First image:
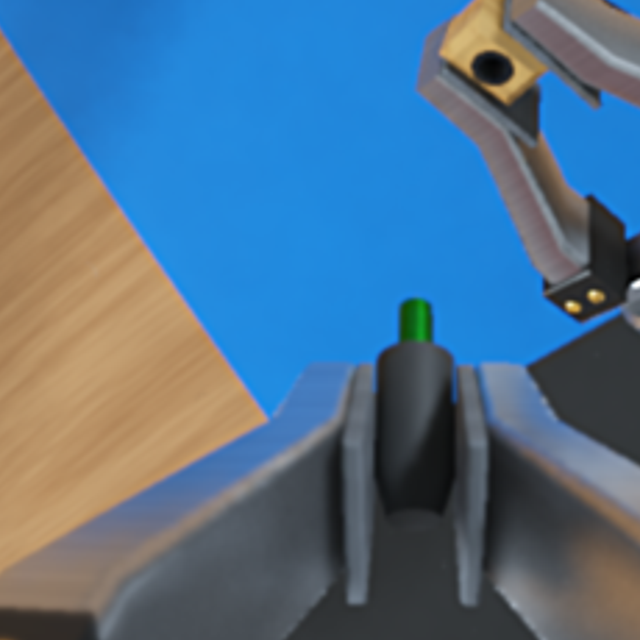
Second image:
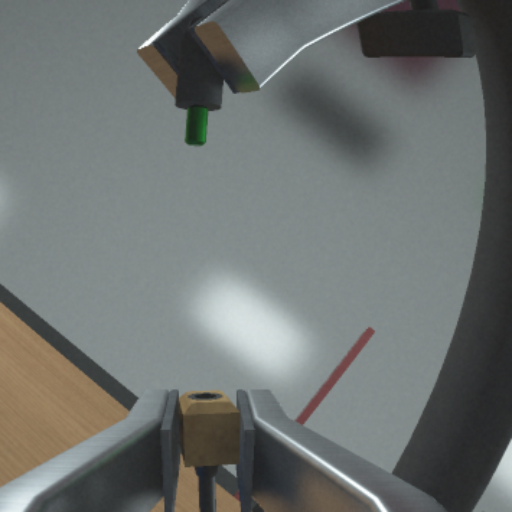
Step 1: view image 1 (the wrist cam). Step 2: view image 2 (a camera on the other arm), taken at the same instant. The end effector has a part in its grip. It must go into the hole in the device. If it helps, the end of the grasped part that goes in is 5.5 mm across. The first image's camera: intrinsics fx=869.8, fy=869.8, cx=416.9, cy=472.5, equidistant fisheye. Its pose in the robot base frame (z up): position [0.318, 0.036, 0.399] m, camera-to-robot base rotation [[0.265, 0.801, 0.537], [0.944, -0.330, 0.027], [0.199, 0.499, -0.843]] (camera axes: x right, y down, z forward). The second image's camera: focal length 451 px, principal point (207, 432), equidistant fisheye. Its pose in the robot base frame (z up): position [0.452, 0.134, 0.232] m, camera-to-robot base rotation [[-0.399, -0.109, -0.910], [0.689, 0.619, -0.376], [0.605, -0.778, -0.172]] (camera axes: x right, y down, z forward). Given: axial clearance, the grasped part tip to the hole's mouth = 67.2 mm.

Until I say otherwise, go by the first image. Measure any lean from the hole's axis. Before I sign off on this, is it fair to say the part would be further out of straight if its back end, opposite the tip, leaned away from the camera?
Yes
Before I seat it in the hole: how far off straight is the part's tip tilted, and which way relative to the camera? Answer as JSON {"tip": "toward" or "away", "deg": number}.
{"tip": "toward", "deg": 2}
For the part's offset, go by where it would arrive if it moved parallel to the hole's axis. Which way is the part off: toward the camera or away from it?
Away from the camera, 0.9 mm.
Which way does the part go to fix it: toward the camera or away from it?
Toward the camera, 0.9 mm.
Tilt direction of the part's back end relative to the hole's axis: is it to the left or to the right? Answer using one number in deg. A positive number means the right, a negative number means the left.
+12
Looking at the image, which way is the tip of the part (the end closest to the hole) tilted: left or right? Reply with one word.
left
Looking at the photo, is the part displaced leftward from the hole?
Yes
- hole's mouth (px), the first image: (492, 68)
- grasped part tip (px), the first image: (415, 303)
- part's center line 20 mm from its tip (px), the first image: (415, 414)
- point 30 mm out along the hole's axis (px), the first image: (468, 155)
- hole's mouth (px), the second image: (205, 396)
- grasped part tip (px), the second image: (195, 145)
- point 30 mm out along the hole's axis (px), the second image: (203, 281)
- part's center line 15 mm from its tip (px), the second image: (199, 92)
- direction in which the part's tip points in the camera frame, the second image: [-0.07, 0.88, 0.47]
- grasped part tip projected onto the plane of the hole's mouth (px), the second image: (199, 395)
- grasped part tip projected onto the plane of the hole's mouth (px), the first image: (484, 69)
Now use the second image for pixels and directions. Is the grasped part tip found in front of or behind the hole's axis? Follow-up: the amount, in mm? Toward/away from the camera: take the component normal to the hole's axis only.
behind, 0.9 mm
